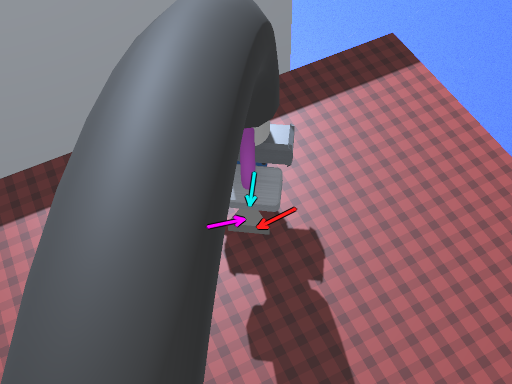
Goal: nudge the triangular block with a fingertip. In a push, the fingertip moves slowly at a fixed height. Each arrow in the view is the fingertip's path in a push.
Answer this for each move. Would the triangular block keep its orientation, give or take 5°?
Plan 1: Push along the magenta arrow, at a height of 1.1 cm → No
